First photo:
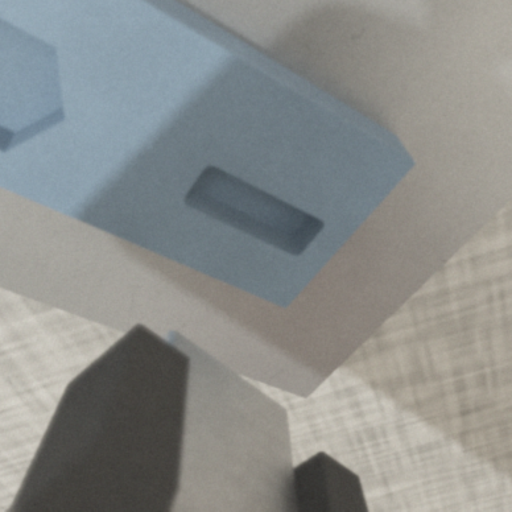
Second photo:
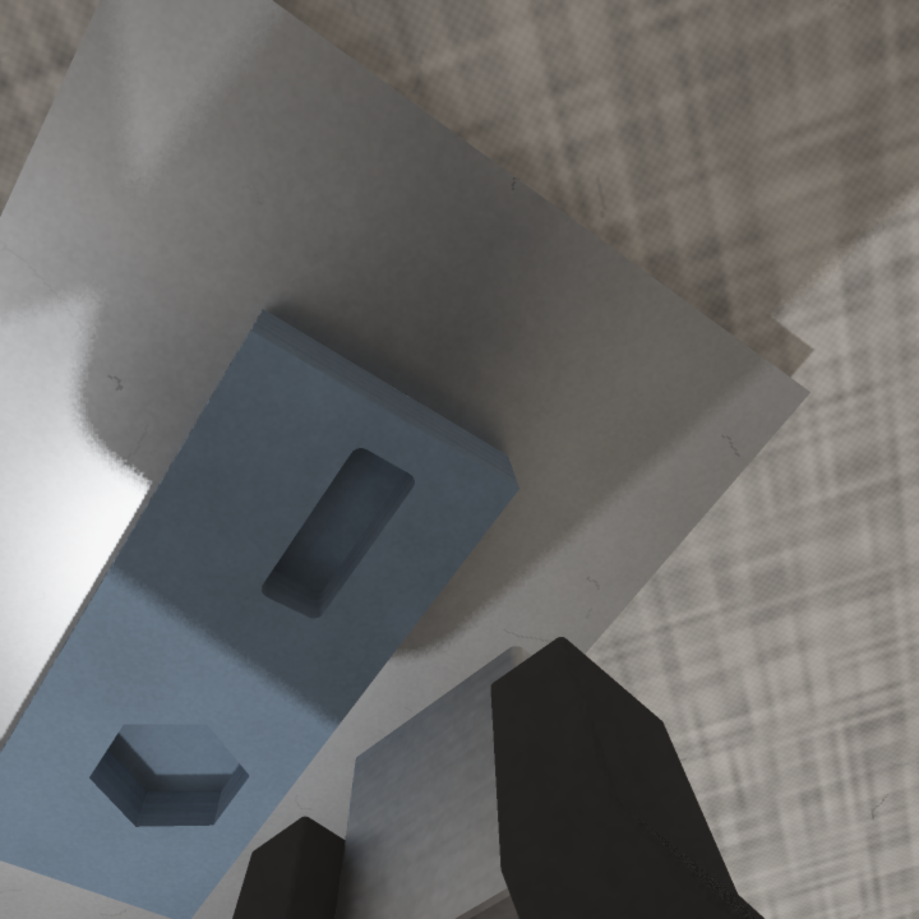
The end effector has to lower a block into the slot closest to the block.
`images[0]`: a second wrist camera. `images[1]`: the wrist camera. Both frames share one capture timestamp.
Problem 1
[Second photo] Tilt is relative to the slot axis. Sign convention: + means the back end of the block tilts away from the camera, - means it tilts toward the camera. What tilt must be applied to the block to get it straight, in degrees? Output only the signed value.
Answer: -5
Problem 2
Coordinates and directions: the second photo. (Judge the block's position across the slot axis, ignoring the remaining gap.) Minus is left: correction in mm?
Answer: -14 mm
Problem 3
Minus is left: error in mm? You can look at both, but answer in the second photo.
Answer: 14 mm
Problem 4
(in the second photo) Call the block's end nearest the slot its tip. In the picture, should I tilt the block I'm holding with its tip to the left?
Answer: Yes
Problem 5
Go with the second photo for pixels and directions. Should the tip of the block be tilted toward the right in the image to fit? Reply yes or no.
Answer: no
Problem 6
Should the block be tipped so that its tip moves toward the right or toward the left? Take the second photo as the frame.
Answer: Its tip should move toward the left.
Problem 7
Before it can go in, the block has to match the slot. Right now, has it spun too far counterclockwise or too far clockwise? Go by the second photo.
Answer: clockwise
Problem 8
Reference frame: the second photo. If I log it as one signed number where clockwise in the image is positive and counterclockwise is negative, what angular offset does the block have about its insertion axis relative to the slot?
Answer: 12°
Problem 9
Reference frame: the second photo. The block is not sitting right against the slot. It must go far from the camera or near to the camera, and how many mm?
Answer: Near to the camera, by 9 mm.
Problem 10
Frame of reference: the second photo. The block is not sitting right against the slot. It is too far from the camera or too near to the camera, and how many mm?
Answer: Too far from the camera, by 9 mm.
